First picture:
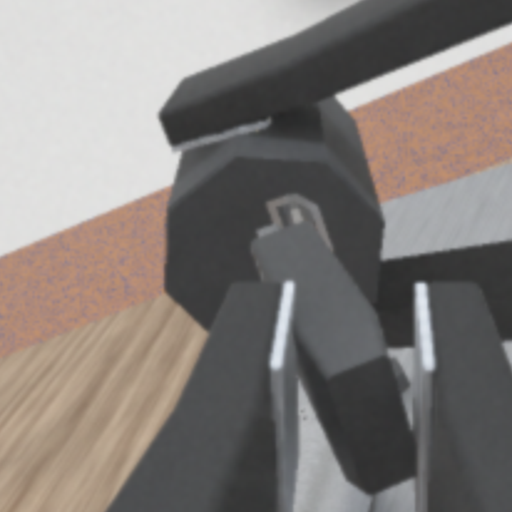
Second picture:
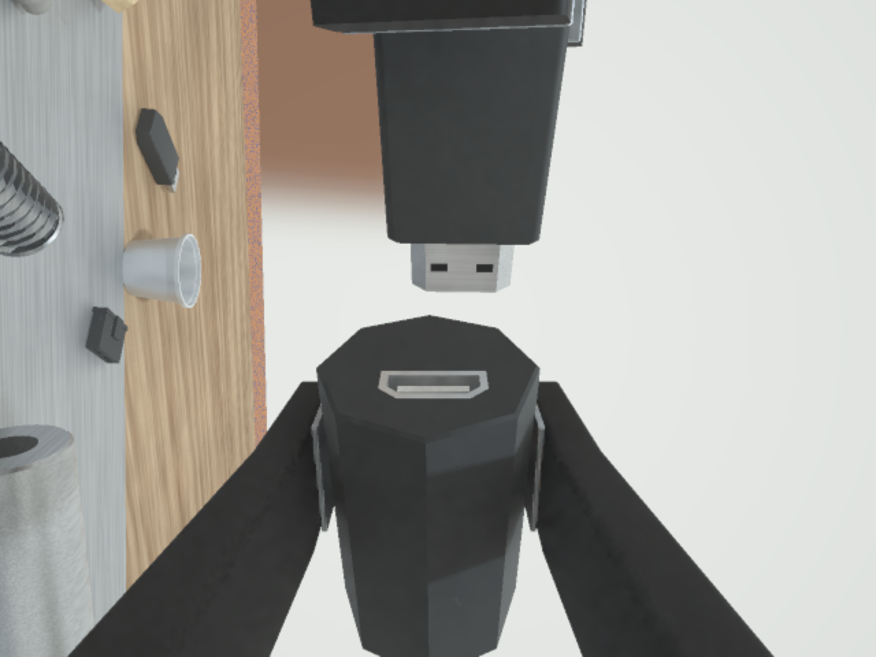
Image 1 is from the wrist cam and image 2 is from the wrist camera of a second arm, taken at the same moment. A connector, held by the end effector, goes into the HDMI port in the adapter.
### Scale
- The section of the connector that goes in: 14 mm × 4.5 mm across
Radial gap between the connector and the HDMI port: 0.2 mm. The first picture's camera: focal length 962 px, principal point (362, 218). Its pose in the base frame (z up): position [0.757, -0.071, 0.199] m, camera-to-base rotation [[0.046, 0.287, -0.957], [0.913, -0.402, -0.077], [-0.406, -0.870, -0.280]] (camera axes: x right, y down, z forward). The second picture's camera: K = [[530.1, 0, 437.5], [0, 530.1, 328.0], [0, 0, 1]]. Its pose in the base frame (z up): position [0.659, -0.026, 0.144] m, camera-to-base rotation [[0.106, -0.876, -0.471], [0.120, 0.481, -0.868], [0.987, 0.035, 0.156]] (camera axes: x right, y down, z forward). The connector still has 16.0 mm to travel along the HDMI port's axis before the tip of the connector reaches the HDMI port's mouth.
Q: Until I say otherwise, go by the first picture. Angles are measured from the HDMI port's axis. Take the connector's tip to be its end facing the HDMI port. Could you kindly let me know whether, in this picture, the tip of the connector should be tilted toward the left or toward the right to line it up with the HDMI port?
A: The tip should be tilted toward the right.
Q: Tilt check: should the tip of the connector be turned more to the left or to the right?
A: right
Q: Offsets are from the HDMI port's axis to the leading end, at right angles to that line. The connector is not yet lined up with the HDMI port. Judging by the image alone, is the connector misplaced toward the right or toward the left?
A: Toward the left
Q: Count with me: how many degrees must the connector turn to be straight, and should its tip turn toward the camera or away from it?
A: 3 degrees, toward the camera.
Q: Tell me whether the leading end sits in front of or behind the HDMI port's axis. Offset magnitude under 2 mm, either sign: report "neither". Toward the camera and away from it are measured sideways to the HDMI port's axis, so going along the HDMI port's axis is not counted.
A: in front
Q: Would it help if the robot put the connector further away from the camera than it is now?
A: Yes
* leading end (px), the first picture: (286, 268)
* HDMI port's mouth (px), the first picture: (305, 242)
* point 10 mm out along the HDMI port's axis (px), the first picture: (307, 269)
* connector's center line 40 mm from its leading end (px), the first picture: (365, 408)
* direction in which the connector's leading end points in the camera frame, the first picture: [-0.28, -0.31, 0.91]
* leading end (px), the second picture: (460, 283)
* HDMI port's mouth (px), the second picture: (433, 384)
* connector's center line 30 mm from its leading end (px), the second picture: (468, 54)
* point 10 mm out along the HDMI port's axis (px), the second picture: (433, 327)
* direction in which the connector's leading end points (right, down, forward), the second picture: [0.00, 0.76, 0.65]
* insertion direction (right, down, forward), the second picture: [0.00, 0.87, 0.48]
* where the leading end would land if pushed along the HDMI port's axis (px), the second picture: (458, 376)
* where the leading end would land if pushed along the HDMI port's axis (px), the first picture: (285, 224)
